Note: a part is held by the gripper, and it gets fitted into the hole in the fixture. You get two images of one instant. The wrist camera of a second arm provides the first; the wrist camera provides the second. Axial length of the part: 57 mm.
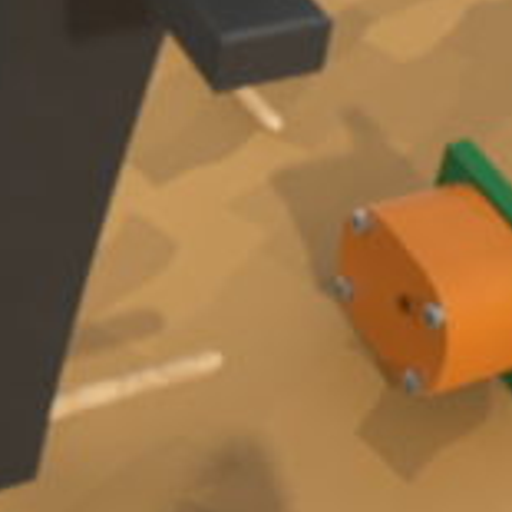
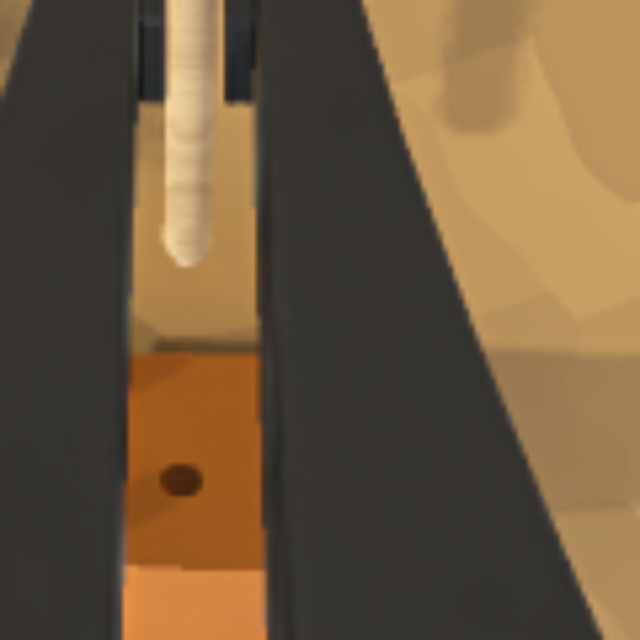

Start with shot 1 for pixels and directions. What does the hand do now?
It's lined up and straight, so guide it straight in.
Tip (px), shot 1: [219, 358]
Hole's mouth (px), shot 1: [403, 305]
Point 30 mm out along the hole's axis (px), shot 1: [262, 346]
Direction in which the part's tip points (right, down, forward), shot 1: [0.90, -0.21, 0.37]
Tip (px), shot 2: [186, 257]
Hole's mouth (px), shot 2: [181, 480]
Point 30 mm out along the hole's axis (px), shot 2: [185, 312]
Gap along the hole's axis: 38.5 mm
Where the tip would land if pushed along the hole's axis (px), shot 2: [181, 480]
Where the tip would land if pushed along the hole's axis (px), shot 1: [403, 305]
